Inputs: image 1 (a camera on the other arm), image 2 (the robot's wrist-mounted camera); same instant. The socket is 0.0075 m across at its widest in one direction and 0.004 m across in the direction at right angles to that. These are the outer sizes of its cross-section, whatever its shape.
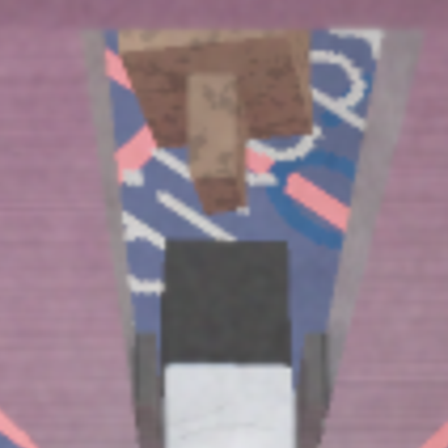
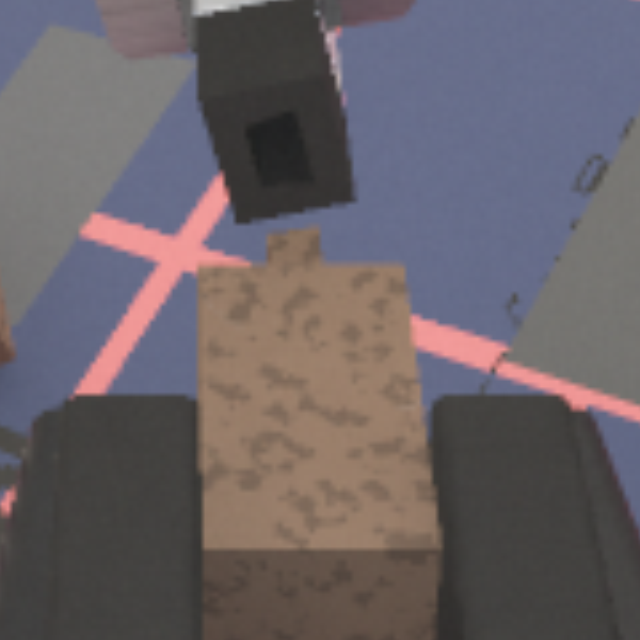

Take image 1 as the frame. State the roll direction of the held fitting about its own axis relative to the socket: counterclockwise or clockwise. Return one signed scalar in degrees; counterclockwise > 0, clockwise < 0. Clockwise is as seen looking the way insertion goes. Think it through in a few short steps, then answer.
Across its tip, its midline runs from (197, 196) to (241, 192)
Matched to the socket, that would run from (196, 194) to (241, 195)
So it's rolled about 14° clockwise
Answer: -14
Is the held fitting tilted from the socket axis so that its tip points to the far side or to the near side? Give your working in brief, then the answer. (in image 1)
Tip at (219, 194)
10 mm back along its center line: (218, 87)
If it were straight, that would be at (217, 91)
The difference has a component of 4.2 px to the near side
At about 7.09 px/mm, that's 4.2 / 7.09 = 0.6 mm
Its back end leans asin(0.6 / 10) = 3° that way, so its tip points to the far side
Answer: far side
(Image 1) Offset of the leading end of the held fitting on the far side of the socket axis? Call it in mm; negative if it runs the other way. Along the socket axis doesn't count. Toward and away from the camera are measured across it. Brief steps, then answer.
Image 1: tip at (219, 194), socket at (221, 282)
Image 2: tip at (291, 262), socket at (278, 151)
Let g be the gap along the axis, d the offset away from image 1's camera, and s the offset to the right in image 1
s ≈ -0.1 mm
In image 1 it looks 7.1 mm out along the axis: 0.87 g - 0.5 d = 7.1
In image 2 it looks 8.0 mm out along the axis: 0.65 g + 0.76 d + 0.06 s = 8.0
Solving: g = 9.5 mm, d = 2.4 mm
Answer: 2.4
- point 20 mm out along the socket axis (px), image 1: (218, 69)
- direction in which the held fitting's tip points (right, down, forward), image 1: [0.01, 0.95, -0.31]
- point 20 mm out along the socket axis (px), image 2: (294, 344)
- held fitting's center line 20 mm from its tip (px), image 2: (305, 464)
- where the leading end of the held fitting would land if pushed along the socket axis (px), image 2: (284, 175)
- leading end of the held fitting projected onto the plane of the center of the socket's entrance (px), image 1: (220, 297)
